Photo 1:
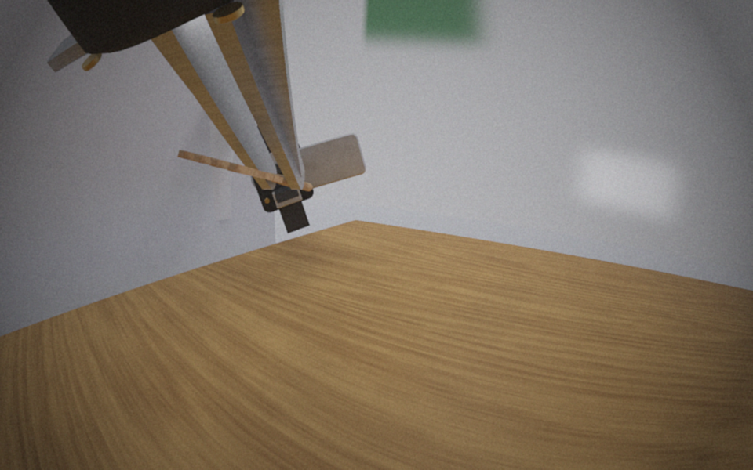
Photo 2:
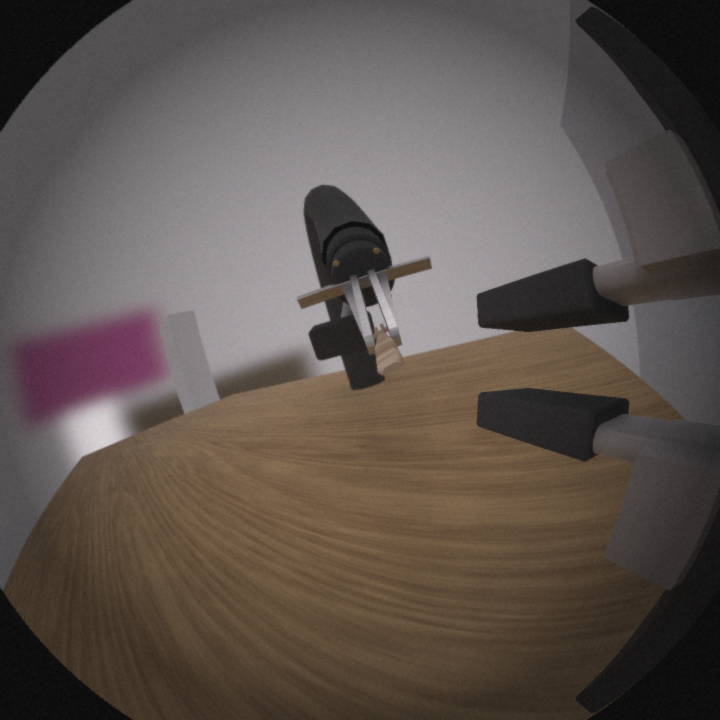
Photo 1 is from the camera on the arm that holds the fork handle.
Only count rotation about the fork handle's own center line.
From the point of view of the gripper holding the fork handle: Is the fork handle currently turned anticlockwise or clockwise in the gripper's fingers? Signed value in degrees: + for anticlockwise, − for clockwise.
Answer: -15
